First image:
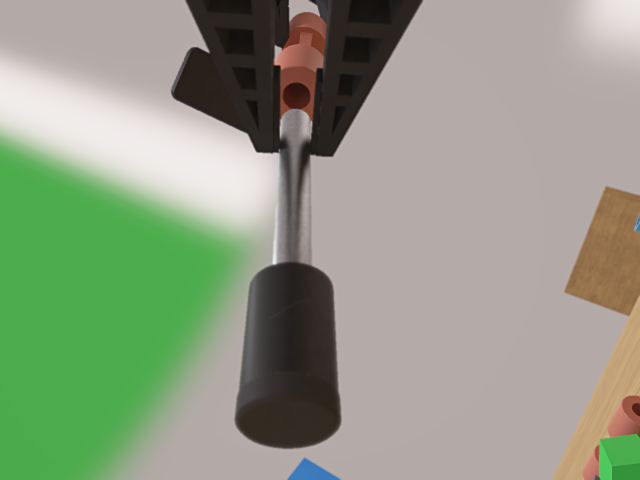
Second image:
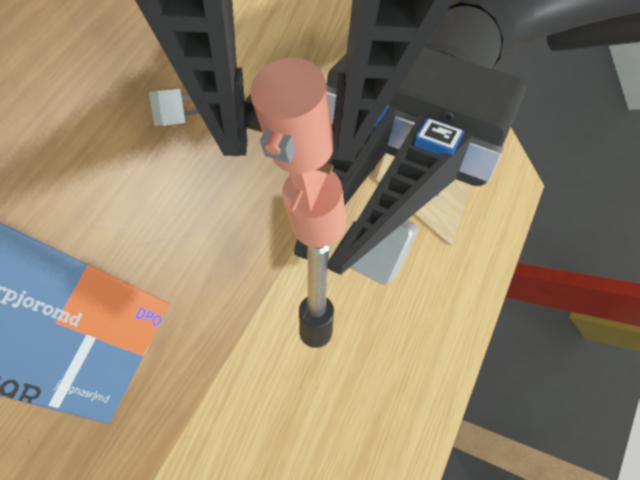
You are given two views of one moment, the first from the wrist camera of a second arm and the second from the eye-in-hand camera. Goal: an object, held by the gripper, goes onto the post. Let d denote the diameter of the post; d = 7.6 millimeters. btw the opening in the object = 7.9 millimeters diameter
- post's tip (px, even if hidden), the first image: (295, 119)
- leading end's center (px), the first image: (296, 96)
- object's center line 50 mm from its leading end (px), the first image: (305, 45)
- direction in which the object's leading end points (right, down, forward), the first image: [-0.03, 0.56, -0.82]
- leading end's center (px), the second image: (319, 223)
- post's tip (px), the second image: (318, 242)
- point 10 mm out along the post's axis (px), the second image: (319, 226)
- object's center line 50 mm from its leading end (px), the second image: (298, 131)
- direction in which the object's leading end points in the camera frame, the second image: [0.10, 0.41, 0.91]
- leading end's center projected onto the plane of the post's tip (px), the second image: (318, 242)
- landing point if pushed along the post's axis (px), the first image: (295, 119)
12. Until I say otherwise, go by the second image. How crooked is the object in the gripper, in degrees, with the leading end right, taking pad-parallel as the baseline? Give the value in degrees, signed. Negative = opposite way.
9
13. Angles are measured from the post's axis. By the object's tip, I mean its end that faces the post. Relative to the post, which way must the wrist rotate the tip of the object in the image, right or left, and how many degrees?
Left, 6 degrees
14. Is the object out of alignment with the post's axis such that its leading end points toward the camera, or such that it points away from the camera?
away
